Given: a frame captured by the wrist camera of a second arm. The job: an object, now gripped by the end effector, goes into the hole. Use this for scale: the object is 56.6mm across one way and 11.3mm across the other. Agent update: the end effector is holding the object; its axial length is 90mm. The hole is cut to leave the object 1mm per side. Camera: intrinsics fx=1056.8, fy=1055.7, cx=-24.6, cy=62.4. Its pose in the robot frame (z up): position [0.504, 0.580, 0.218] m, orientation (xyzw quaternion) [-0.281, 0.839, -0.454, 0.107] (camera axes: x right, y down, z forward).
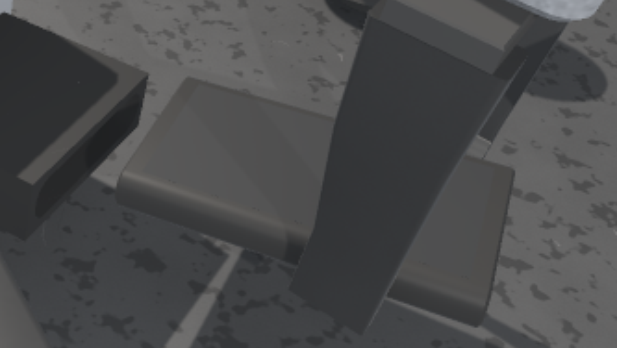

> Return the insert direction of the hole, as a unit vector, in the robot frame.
[1.00, 0.00, 0.00]
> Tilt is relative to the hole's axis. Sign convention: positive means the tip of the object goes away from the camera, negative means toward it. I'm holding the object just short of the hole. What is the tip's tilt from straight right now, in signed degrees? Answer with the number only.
-2
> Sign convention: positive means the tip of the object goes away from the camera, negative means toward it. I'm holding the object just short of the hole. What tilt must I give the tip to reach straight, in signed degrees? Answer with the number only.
2
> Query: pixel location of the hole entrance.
(90, 152)
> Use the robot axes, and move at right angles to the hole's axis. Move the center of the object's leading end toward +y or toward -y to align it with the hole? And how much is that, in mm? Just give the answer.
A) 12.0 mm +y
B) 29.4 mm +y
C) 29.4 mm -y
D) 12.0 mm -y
A
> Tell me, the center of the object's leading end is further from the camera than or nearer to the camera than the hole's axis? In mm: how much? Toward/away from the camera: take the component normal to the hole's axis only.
Further, 6.1 mm
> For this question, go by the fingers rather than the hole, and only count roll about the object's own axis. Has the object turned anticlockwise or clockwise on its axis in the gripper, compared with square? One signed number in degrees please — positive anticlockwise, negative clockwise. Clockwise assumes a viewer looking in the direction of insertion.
1
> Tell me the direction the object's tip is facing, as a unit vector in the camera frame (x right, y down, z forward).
[-0.88, -0.26, 0.40]
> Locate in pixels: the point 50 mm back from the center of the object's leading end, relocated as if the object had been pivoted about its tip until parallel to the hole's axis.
(324, 213)
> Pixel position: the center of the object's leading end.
(153, 136)
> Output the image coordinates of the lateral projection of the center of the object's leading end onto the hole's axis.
(130, 171)
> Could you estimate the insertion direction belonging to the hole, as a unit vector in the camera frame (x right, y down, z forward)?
[-0.82, -0.37, 0.43]
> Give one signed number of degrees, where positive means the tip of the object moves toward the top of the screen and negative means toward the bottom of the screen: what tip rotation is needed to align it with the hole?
7
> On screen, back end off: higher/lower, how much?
Higher, 7°
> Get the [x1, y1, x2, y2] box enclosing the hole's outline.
[32, 86, 142, 225]
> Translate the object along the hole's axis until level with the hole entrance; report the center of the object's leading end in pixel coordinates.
(113, 118)
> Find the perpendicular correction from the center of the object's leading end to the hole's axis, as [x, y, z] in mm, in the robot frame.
[0.0, 12.0, -5.0]
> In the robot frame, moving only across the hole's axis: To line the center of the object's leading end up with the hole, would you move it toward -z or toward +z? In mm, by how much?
-z, 5.0 mm
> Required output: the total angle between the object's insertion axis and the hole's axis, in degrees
7°
